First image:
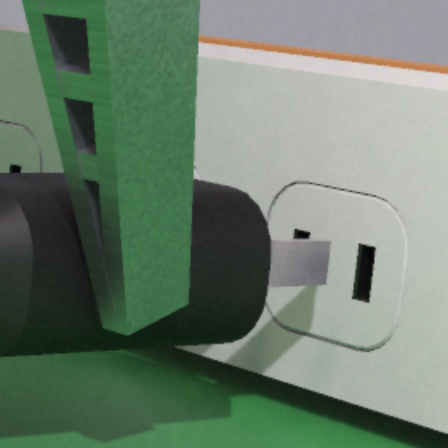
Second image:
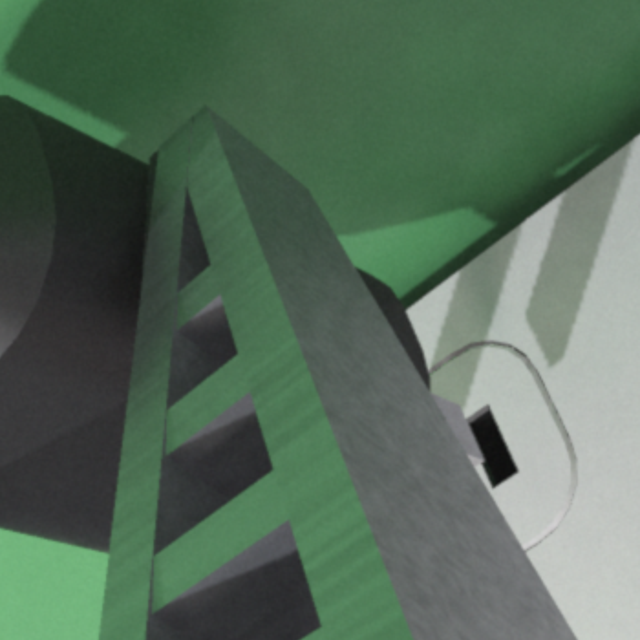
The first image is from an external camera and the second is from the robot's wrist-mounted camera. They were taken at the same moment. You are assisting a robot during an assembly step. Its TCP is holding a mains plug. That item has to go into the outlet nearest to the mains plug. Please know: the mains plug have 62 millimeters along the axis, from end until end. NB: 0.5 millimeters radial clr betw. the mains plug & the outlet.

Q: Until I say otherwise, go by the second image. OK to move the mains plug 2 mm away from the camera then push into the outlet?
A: Yes. It's already straight, so go ahead.
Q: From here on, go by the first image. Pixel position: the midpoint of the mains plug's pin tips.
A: (294, 253)
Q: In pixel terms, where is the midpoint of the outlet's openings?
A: (330, 265)
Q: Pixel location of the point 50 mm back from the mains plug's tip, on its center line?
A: (17, 261)
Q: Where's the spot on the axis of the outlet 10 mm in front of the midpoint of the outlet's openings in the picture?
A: (281, 266)
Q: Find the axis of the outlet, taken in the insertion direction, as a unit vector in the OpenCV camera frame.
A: [0.82, -0.01, 0.57]
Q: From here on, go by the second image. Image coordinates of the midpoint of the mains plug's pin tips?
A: (415, 472)
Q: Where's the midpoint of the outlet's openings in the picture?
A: (440, 479)
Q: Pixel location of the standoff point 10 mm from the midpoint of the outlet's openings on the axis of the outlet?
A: (379, 457)
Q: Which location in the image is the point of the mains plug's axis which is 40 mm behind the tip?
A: (112, 365)
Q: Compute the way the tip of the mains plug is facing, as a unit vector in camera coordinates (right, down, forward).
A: [0.71, 0.26, 0.66]
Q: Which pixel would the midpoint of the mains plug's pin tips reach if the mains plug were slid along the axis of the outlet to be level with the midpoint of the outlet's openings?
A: (454, 486)
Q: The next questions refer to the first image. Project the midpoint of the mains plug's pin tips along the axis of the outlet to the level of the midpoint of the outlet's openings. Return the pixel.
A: (326, 253)
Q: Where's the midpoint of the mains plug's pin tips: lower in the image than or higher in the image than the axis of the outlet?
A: higher
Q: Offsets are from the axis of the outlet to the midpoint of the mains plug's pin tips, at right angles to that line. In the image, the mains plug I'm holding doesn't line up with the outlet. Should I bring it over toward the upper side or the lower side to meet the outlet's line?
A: lower
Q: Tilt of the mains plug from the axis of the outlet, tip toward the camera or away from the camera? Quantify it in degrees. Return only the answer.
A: 0 deg
